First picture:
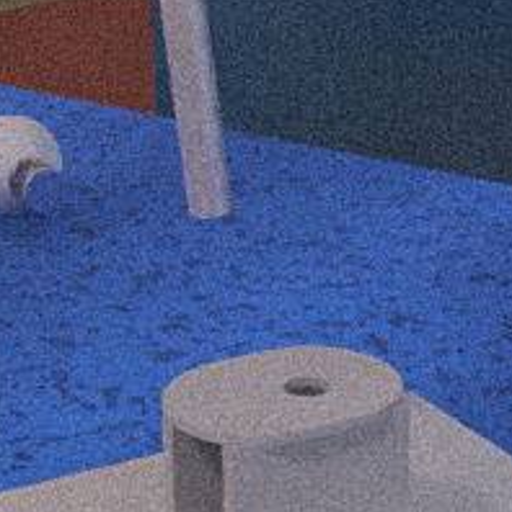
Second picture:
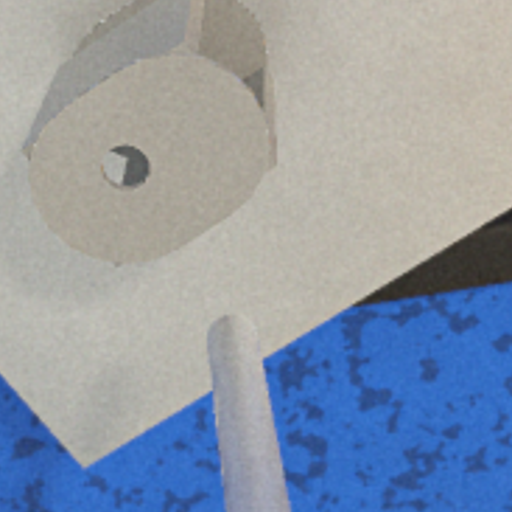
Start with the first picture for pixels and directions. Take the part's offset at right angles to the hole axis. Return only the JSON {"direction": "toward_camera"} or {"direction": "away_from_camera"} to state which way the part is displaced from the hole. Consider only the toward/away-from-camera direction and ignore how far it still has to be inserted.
{"direction": "away_from_camera"}
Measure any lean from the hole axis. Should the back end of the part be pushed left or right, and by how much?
Right, 6.0°
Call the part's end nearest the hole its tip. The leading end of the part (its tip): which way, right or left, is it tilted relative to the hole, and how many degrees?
Right, 6.0°
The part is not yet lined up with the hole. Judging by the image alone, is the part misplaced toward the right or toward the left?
Toward the left
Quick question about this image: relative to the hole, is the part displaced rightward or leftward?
It's displaced leftward.
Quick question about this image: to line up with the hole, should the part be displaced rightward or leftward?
It should be displaced rightward.
